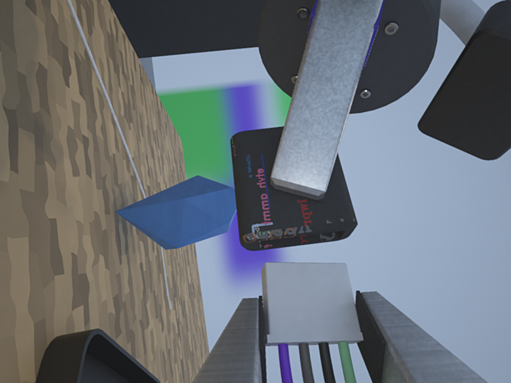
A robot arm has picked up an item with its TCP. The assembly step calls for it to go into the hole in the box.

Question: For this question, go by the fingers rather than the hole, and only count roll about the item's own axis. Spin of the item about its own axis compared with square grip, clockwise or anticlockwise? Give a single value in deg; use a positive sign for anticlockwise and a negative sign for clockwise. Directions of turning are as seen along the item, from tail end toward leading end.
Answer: -11
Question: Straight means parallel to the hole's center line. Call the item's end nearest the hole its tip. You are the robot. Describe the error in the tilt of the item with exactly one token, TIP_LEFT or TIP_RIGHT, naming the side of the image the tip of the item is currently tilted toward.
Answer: TIP_RIGHT
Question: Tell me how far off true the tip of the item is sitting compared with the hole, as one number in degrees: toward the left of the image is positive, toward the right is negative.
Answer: -3°
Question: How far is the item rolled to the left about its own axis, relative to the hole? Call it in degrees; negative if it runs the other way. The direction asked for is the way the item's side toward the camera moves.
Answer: -11
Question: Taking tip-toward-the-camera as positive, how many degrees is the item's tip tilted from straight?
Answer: -7 degrees
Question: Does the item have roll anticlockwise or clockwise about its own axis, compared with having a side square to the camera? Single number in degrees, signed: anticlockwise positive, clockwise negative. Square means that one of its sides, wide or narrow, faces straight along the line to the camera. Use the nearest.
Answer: -19
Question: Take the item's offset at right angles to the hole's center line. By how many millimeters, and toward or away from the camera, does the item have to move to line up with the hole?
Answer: 5 mm toward the camera.
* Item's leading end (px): [303, 266]
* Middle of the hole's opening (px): [301, 239]
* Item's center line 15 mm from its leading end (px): [309, 315]
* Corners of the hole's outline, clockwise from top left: [258, 241], [346, 230], [339, 238], [259, 248]
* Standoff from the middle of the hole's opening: 7 mm
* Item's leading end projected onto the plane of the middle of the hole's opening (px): [299, 244]
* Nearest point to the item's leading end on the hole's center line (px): [305, 262]
